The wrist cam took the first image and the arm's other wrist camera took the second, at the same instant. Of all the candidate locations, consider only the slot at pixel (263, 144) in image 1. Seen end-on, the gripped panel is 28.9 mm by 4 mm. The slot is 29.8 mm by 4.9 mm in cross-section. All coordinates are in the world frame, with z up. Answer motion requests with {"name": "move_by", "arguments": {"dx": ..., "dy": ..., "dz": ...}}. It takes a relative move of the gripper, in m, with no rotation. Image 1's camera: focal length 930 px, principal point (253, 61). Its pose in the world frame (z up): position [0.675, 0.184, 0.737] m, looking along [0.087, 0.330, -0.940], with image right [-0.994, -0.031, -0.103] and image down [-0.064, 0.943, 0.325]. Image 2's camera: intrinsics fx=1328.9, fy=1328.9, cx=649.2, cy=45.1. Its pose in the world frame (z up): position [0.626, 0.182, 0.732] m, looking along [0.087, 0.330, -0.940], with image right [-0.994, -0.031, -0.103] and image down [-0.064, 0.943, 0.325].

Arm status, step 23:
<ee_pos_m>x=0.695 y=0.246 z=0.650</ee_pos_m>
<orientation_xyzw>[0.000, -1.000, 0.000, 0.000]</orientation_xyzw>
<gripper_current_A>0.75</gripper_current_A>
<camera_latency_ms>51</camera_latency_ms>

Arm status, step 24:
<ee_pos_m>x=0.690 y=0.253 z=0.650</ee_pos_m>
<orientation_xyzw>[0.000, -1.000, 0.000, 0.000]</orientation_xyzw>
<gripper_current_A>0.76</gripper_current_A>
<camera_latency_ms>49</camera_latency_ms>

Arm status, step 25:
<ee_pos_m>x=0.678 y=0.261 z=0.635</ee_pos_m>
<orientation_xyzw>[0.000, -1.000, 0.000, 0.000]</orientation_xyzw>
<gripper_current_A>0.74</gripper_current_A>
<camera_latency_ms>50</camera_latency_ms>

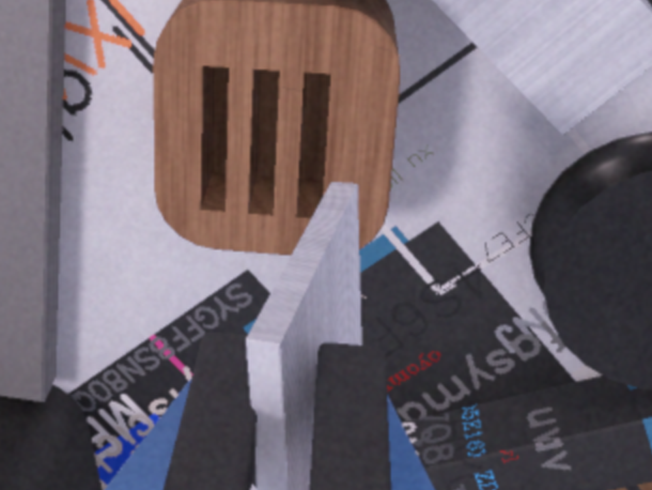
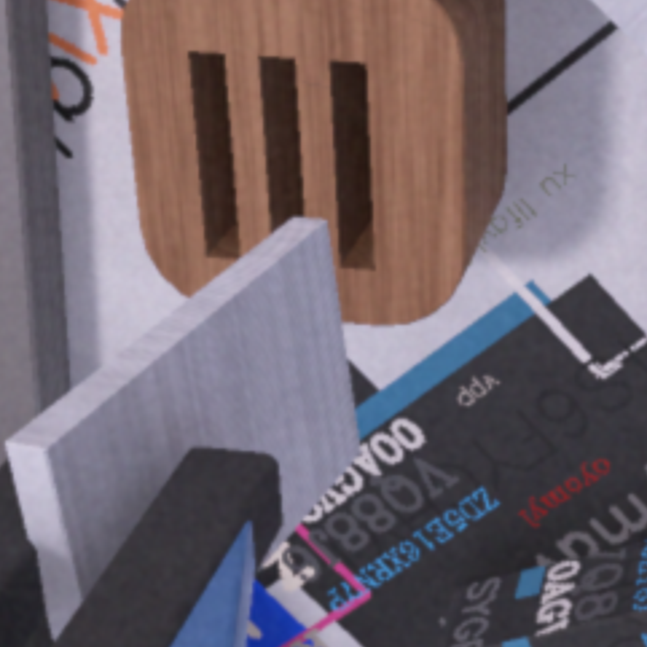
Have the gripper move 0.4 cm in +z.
{"name": "move_by", "arguments": {"dx": 0.000, "dy": 0.000, "dz": 0.004}}

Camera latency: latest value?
50 ms
